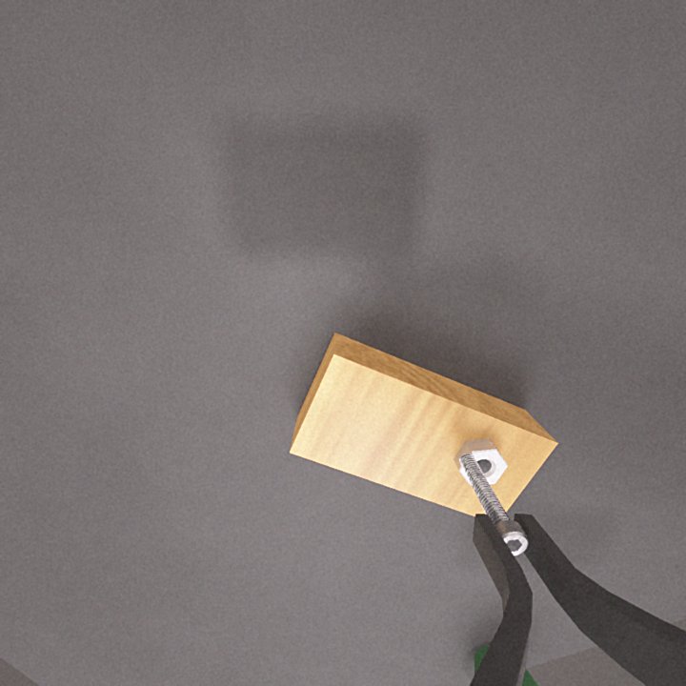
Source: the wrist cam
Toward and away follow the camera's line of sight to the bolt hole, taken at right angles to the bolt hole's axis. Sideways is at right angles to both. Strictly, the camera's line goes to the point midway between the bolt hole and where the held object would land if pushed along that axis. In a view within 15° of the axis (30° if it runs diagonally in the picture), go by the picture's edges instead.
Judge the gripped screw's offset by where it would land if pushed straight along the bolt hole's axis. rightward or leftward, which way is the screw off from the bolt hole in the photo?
leftward
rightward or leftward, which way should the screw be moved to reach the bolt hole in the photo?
rightward
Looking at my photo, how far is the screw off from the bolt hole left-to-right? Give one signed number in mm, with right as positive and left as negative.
-3.3 mm
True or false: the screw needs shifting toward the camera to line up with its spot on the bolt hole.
False
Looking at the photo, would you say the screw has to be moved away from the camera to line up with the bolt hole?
Yes
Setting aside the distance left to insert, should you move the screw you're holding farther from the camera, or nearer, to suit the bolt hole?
Farther
